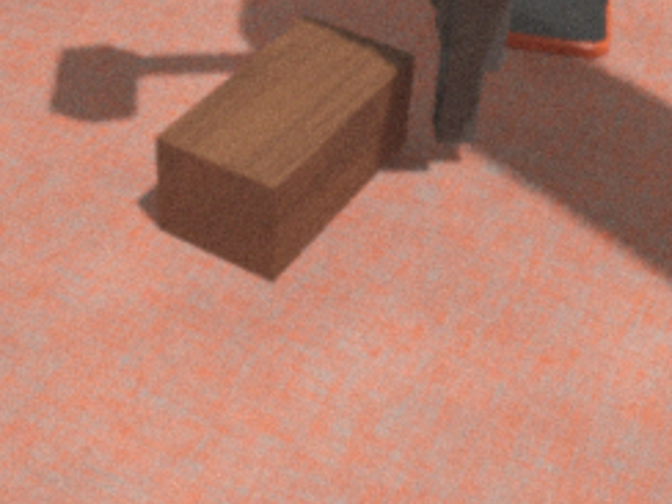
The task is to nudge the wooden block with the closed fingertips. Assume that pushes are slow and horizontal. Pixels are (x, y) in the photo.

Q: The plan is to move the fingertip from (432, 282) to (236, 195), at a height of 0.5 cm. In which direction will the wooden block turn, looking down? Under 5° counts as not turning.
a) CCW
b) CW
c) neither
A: b
